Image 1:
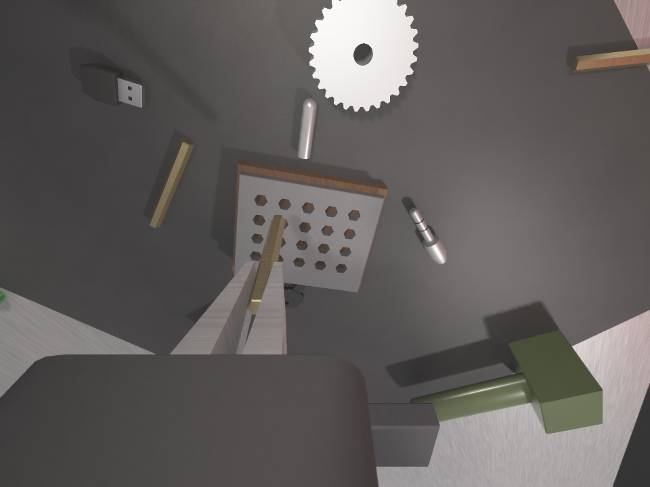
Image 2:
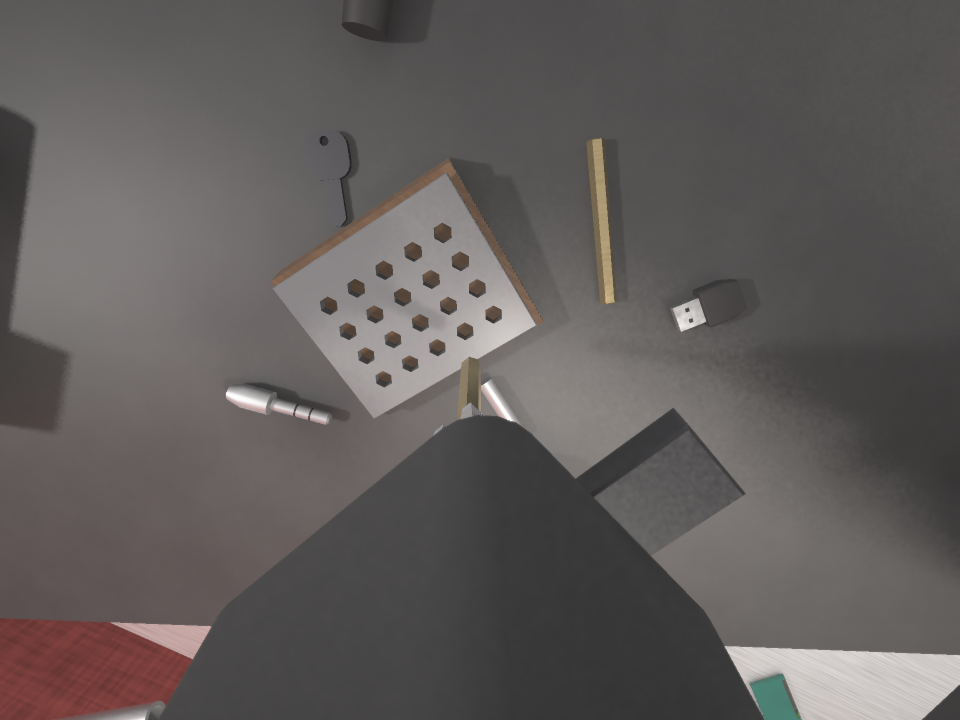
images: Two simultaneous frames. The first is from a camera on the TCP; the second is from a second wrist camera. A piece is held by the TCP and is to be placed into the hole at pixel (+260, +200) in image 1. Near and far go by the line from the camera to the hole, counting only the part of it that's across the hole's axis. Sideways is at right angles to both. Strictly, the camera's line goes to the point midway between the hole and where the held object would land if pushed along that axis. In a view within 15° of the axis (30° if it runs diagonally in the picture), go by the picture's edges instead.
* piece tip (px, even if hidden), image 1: (278, 220)
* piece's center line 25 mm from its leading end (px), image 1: (272, 243)
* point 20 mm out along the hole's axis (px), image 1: (255, 214)
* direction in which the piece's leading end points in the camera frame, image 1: [-0.02, -0.49, 0.87]
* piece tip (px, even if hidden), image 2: (471, 365)
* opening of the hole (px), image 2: (493, 314)
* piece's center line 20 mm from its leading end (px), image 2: (470, 387)
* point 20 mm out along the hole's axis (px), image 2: (495, 328)
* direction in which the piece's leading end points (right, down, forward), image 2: [0.00, -0.36, 0.93]
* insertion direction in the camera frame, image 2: [-0.01, -0.36, 0.93]
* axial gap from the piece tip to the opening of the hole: 32.2 mm
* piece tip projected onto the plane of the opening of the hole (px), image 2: (471, 338)
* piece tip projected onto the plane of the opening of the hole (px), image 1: (284, 197)

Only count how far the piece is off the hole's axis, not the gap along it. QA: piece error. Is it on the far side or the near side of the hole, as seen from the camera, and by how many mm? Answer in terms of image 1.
Near side, 6.8 mm

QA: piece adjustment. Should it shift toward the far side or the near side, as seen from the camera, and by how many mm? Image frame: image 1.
Far side, 6.8 mm

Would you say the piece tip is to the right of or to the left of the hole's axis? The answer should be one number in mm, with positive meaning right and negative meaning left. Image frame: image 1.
12.8

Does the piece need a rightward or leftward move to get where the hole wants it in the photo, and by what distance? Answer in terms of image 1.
Leftward, 12.8 mm

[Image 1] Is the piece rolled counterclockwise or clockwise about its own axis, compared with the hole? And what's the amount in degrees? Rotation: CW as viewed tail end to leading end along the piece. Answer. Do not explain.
counterclockwise, 10°

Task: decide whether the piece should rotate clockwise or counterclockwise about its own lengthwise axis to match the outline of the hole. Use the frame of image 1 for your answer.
clockwise
